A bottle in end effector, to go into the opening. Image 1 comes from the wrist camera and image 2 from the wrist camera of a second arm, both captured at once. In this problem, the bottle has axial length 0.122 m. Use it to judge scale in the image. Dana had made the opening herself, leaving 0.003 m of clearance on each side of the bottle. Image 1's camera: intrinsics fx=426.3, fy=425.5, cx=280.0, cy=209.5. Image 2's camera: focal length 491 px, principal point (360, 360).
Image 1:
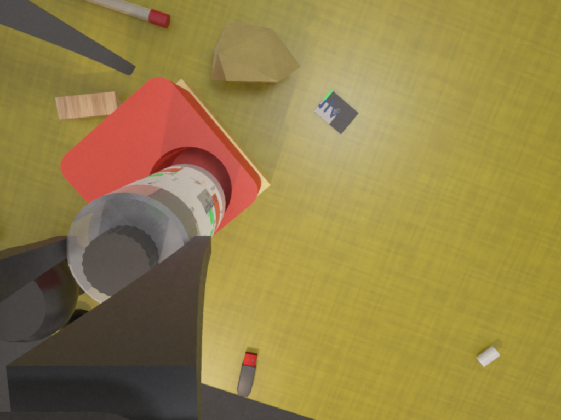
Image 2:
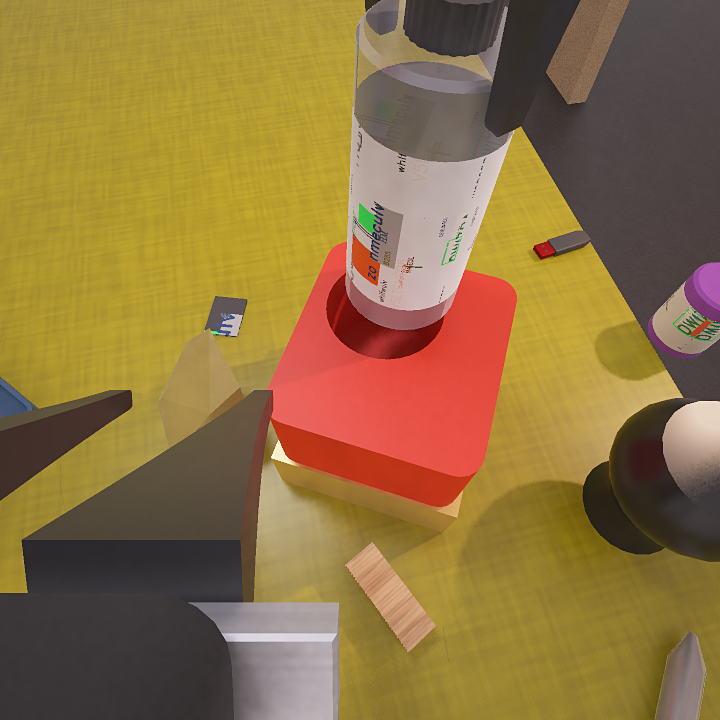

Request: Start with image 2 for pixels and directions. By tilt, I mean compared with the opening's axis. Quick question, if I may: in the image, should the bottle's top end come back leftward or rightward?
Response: It should come back 2.4° leftward.

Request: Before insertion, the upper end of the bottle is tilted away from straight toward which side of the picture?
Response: Right

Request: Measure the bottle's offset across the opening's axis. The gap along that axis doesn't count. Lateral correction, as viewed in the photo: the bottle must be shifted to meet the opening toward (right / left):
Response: Left

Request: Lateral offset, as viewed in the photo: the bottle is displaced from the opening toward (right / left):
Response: Right

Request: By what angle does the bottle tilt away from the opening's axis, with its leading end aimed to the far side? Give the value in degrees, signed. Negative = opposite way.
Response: -2.0

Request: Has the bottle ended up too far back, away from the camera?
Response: Yes

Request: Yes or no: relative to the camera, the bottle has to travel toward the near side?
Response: Yes
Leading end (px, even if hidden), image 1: (186, 202)
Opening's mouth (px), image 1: (189, 188)
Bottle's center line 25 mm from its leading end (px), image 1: (177, 210)
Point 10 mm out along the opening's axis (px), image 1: (186, 190)
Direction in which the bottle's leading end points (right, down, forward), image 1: [0.00, -0.21, 0.98]
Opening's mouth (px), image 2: (385, 307)
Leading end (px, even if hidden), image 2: (399, 286)
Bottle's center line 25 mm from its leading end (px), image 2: (407, 249)
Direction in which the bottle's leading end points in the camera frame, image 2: [-0.05, 0.50, 0.86]
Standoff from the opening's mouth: 10.7 mm
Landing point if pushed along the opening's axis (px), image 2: (398, 300)
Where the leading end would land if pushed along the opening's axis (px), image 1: (190, 200)

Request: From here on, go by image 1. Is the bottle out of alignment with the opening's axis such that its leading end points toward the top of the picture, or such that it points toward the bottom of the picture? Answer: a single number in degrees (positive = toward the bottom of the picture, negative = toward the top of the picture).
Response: -3.1

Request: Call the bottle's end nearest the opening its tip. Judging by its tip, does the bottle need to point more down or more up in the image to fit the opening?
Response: down
